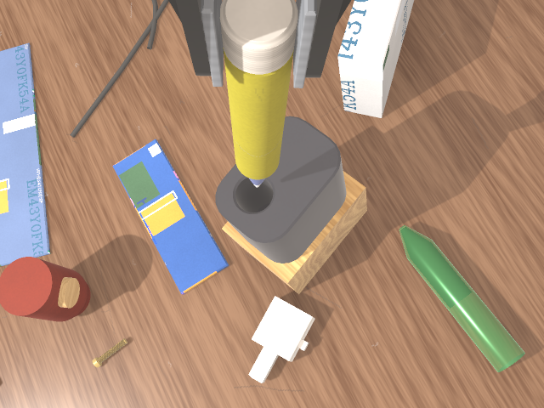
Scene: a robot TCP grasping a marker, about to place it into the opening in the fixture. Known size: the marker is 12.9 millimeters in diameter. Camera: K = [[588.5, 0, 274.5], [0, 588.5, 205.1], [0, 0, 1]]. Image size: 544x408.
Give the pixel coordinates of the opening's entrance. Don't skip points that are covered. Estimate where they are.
(253, 193)
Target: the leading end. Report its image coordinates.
(257, 185)
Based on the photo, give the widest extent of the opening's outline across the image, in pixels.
38 px
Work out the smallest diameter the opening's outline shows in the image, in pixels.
36 px
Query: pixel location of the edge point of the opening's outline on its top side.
(253, 175)
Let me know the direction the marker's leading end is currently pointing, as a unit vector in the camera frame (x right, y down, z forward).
[-0.03, 0.23, 0.97]
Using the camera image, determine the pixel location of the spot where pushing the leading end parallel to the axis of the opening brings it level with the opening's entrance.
(261, 192)
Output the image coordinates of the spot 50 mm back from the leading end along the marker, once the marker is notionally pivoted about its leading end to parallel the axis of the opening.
(220, 129)
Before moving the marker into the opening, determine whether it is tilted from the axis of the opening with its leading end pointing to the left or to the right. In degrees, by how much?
left, 11 degrees
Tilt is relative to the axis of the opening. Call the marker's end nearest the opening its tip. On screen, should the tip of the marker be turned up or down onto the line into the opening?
down
